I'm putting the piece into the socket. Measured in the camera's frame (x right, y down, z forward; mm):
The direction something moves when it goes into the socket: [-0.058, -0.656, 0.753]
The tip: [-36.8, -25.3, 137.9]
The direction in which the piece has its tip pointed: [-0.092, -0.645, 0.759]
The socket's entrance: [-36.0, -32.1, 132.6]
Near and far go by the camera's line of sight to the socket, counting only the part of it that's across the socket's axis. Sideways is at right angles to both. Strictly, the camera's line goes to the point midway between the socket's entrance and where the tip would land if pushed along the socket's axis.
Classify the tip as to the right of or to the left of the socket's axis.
Right
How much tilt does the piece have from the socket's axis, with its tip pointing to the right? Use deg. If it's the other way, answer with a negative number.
-2
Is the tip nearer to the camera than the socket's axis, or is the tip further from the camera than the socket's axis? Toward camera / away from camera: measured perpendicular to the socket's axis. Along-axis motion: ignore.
Further
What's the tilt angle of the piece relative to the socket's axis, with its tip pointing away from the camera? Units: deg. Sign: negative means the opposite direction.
1
